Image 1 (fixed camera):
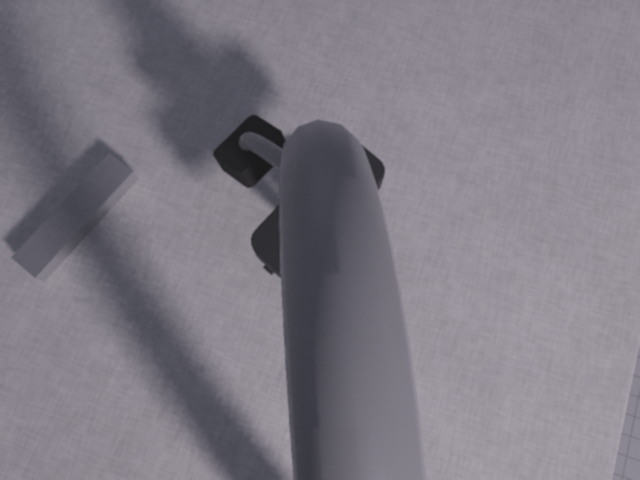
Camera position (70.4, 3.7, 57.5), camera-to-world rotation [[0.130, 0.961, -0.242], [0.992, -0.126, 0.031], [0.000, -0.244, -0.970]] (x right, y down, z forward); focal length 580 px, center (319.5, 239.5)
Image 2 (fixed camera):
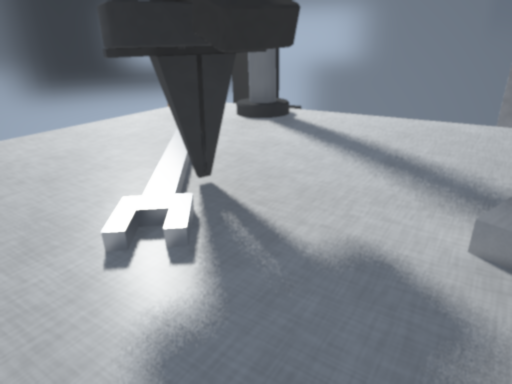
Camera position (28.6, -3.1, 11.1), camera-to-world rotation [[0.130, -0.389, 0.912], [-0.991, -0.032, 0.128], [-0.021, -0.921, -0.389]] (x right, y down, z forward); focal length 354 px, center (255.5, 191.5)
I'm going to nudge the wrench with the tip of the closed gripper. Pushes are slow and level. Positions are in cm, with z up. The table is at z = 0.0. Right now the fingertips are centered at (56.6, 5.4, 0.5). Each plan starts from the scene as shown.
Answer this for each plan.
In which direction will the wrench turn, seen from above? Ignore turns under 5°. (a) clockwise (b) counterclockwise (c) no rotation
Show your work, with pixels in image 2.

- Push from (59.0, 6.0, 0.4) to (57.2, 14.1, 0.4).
Center of mass: (171, 171)
Path: (204, 167) to (113, 172)
Looking along the push, its line passes 1.2 cm right of the center of mass.
Pushing on the right turns it counterclockwise.
Answer: b

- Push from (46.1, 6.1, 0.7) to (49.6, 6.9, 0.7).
Center of mass: (171, 171)
Path: (145, 233) to (155, 207)
Looking along the push, its line passes 0.1 cm left of the center of mass.
That leaves almost no lever to turn it.
Answer: c

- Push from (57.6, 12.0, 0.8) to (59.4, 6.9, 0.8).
Center of mass: (171, 171)
Path: (136, 167) to (195, 162)
Looking along the push, its line passes 1.6 cm left of the center of mass.
Pushing on the left turns it clockwise.
Answer: a

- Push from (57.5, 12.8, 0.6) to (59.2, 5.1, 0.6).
Center of mass: (171, 171)
Path: (128, 169) to (214, 165)
Looking along the push, its line passes 1.2 cm left of the center of mass.
Pushing on the left turns it clockwise.
Answer: a

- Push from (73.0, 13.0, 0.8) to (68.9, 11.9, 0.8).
Center of mass: (171, 171)
Path: (180, 129) to (178, 137)
Looking along the push, its line passes 0.3 cm right of the center of mass.
That leaves almost no lever to turn it.
Answer: c
